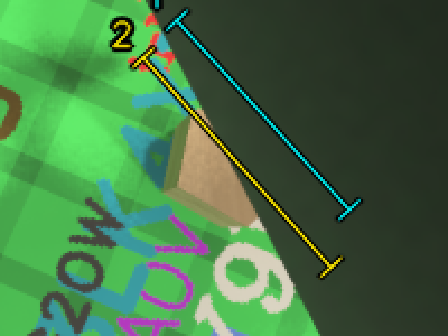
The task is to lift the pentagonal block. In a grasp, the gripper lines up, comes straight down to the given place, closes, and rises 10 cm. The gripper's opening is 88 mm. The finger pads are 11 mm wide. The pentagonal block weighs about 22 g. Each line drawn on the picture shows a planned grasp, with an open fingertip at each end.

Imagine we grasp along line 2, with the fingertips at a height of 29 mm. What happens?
It's held firmly, and lifts cleanly.
